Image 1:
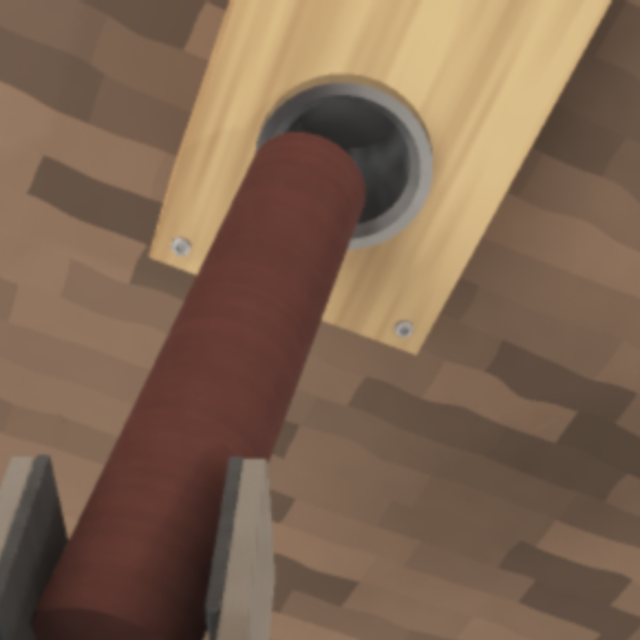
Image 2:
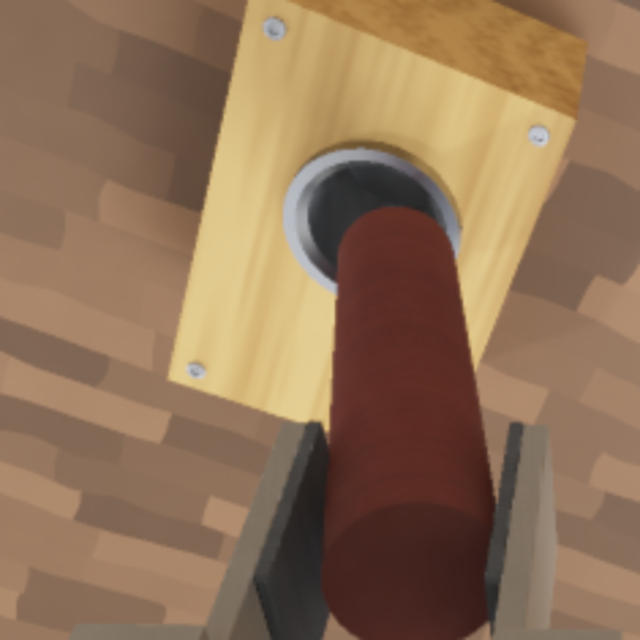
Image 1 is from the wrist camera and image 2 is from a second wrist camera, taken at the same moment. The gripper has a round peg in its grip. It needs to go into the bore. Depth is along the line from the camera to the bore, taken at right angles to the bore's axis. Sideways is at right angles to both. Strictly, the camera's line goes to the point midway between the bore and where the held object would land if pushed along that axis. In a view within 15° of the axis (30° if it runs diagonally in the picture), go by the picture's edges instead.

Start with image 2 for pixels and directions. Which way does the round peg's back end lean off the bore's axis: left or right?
right
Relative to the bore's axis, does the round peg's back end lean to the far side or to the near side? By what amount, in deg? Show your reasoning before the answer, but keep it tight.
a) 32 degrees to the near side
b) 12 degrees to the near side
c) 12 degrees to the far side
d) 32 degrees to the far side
Tip at x=397, y=262
50 mm back along its center line: x=403, y=375
If it were straight, that would be at x=344, y=415
The difference has a component of 51.7 px to the near side
At about 4.94 px/mm, that's 51.7 / 4.94 = 10.5 mm
Its back end leans asin(10.5 / 50) = 12° that way, so its tip points to the far side
Final answer: b
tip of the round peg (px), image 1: x=307, y=185
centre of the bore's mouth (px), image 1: x=343, y=170
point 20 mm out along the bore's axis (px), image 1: x=340, y=221
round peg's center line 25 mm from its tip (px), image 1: x=271, y=269
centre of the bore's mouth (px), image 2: x=371, y=231
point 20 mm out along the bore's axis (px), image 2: x=351, y=283
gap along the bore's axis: 9.3 mm
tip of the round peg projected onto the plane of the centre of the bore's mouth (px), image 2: x=405, y=239
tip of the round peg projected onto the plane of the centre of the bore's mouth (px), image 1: x=310, y=162
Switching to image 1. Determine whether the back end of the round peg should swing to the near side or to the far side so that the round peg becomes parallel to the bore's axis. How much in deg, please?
9 degrees to the near side
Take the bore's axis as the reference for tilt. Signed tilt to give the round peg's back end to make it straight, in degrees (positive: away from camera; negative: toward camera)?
-9°
